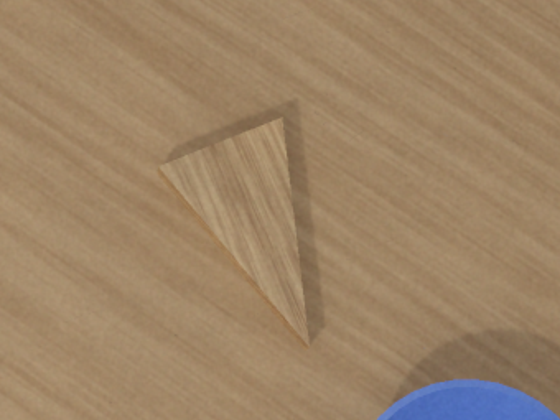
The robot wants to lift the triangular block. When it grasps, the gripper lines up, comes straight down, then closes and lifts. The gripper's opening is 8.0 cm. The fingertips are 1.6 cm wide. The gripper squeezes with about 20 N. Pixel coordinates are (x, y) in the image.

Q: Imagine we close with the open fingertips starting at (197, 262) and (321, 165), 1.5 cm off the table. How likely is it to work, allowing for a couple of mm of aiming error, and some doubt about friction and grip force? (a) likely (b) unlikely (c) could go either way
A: c
